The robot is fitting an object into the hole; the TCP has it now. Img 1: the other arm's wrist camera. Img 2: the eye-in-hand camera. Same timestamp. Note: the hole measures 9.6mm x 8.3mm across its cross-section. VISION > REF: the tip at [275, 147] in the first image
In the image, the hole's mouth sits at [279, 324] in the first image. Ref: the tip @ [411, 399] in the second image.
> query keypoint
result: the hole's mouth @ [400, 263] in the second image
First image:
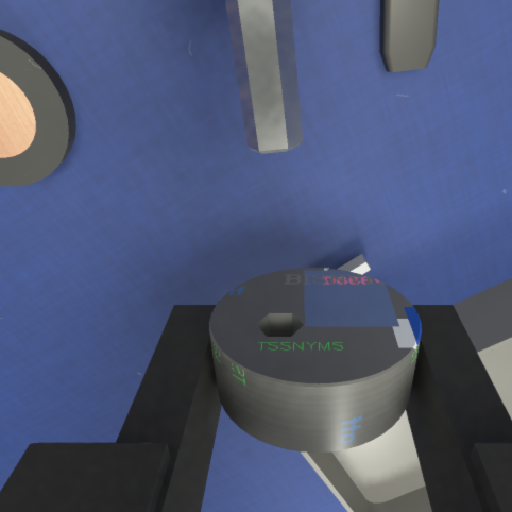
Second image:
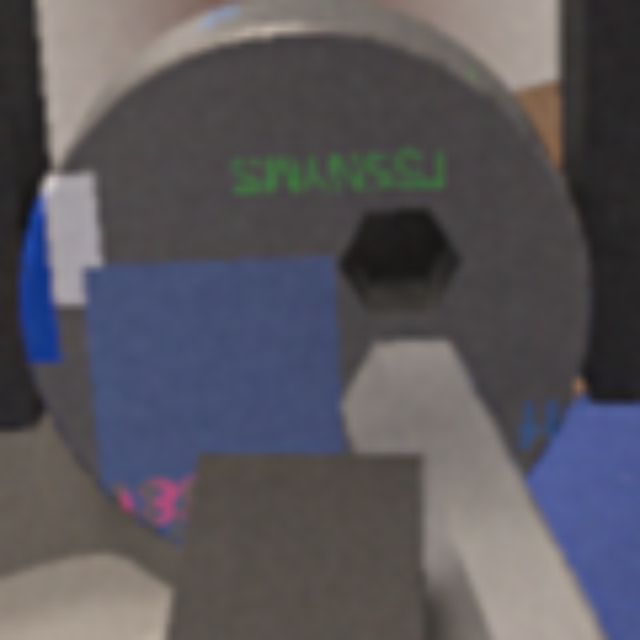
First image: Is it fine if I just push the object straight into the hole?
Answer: No. Swing the object's tail end 6° right, pivoting on its tip. Then guide it straight in.
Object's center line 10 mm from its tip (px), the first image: [267, 76]
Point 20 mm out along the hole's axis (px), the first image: [277, 231]
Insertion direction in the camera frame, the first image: [0.00, 0.84, 0.55]
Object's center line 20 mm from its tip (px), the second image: [459, 513]
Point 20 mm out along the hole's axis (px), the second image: [407, 336]
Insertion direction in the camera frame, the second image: [-0.07, -0.36, 0.93]
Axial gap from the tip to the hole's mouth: 34.1 mm
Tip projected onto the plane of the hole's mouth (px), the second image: [397, 261]
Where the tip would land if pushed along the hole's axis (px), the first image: [281, 324]
